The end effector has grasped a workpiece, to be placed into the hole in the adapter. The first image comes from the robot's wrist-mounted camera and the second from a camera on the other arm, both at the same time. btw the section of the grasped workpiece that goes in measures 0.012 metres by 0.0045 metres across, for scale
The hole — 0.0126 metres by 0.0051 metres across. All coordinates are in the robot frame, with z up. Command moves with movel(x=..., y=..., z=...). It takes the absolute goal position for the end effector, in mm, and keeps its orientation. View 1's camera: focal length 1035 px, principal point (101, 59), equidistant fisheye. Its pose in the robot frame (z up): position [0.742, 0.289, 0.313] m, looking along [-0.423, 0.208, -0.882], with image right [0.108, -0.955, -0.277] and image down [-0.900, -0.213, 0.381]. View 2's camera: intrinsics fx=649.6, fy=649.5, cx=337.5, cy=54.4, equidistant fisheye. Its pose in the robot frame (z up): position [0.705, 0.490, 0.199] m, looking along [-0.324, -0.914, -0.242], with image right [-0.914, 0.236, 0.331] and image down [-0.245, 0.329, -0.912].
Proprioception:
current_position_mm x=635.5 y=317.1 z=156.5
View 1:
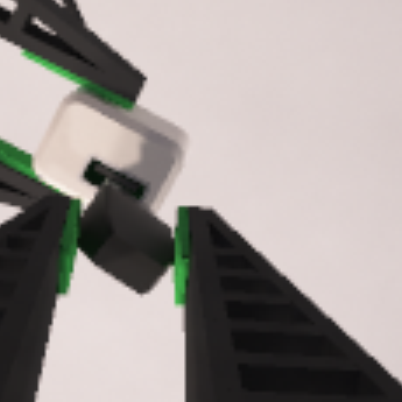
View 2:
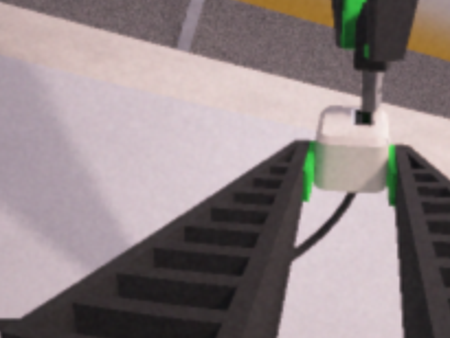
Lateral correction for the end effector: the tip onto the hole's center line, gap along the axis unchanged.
movel(x=638.6, y=320.1, z=155.8)
